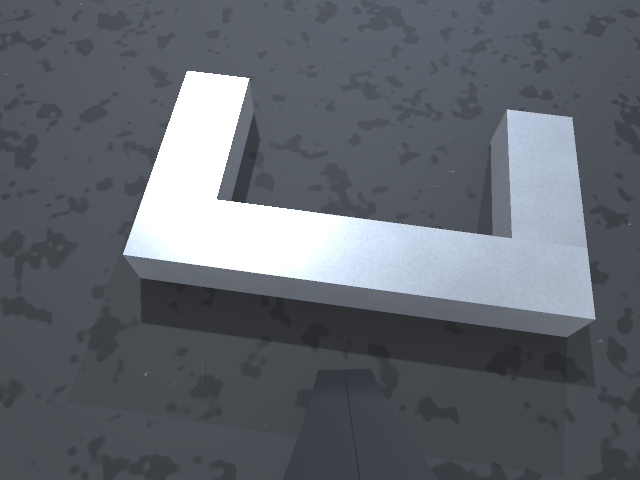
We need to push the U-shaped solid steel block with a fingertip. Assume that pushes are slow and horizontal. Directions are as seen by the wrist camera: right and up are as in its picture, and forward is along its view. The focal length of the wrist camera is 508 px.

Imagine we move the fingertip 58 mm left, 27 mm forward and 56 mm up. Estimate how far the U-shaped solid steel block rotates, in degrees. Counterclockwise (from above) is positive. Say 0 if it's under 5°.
-19
